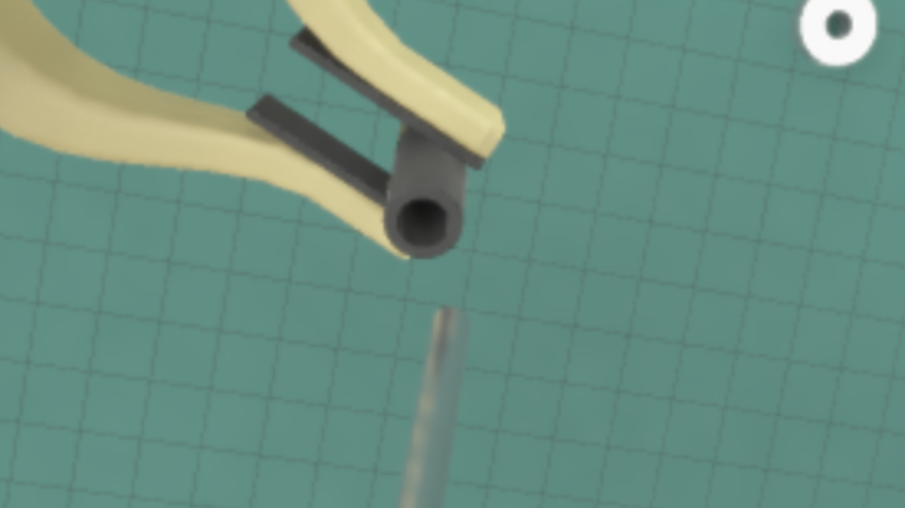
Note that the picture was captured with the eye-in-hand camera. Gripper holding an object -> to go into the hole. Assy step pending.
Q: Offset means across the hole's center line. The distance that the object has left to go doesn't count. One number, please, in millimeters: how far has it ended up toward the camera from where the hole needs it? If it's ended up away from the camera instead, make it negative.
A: -11.7 mm

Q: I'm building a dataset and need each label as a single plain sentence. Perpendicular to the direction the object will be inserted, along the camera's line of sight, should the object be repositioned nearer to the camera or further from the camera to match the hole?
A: It should be repositioned nearer to the camera.

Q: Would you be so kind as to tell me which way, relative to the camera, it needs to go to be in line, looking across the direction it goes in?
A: Toward the camera

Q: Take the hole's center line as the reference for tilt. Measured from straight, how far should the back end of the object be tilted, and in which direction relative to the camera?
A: 5°, toward the camera

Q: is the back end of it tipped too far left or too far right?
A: left

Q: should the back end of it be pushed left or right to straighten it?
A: right

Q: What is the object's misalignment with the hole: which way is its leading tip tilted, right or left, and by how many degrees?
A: Right, 3 degrees

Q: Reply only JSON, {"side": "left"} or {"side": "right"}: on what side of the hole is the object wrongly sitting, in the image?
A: {"side": "right"}

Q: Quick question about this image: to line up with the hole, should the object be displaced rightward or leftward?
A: It should be displaced leftward.

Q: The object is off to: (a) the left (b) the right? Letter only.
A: b
